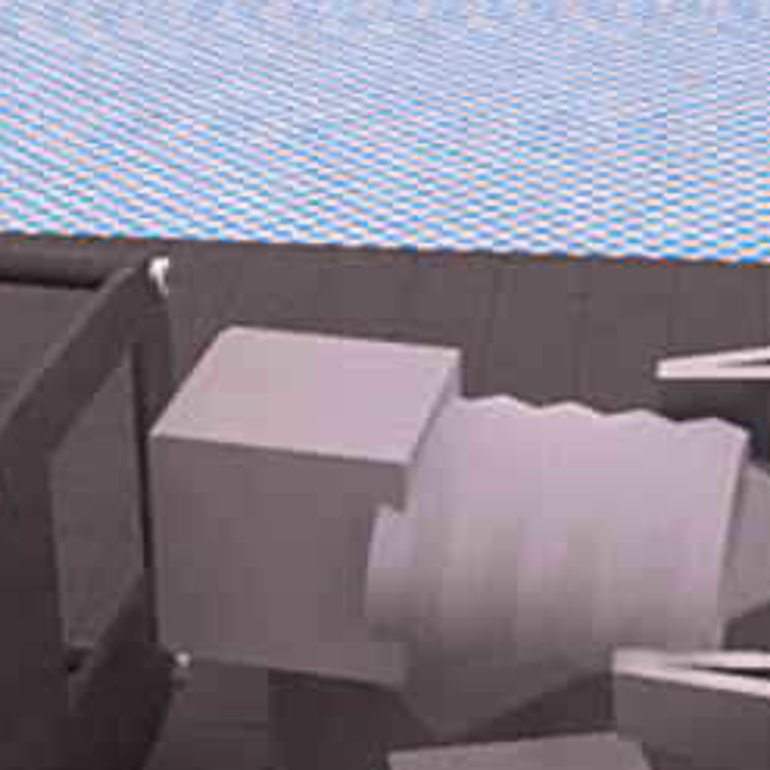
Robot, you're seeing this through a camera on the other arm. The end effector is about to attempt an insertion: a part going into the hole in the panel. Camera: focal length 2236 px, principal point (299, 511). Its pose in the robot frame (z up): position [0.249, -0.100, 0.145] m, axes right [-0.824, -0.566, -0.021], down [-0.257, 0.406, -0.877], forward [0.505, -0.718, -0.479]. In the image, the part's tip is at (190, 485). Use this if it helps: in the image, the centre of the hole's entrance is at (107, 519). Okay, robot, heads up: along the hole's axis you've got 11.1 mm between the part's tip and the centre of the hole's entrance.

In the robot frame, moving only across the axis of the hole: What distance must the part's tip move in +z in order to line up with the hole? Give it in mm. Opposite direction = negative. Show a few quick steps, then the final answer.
Move down in the image ≈ 5.6 mm, along [-0.17, 0.47, -0.87]
Move away from the camera ≈ 1.3 mm, along [0.30, -0.82, -0.50]
z: 5.6 × -0.87 + 1.3 × -0.5 = -5.5 mm
Final answer: -5.5
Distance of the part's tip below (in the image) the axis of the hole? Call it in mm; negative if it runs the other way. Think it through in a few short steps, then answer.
Tip at (190, 485), hole at (107, 519)
Gap along the axis ≈ 11.1 mm
Pushed straight in, it lands at (108, 476)
Its miss has a component of 42.6 px up in the image
Scale that way ≈ 7.66 px/mm
Offset = 42.6 / 7.66 = 5.6 mm
Final answer: -5.6
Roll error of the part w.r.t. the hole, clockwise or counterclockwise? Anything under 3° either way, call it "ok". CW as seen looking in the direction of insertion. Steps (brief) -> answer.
Across its tip, its midline runs from (185, 382) to (194, 583)
Matched to the hole, that would run from (186, 381) to (194, 584)
So it's rolled about 1° counterclockwise
Final answer: ok
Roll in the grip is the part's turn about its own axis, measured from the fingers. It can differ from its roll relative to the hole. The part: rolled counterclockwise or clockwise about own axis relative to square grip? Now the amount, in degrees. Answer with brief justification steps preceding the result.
Across its tip, its midline runs from (185, 382) to (194, 583)
Square in the fingers, that would run from (173, 407) to (206, 557)
So it's rolled about 21° clockwise
Final answer: clockwise, 21°
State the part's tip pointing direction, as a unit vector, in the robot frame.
[0.94, 0.33, 0.01]
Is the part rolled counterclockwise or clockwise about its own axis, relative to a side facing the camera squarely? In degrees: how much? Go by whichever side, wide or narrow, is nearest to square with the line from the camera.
counterclockwise, 30°
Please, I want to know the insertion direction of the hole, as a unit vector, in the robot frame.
[0.94, 0.34, 0.00]
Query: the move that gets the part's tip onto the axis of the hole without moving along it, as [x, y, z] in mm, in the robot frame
[-0.6, 1.5, -5.5]
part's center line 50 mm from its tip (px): (574, 531)
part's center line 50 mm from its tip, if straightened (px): (575, 525)
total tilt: 1°
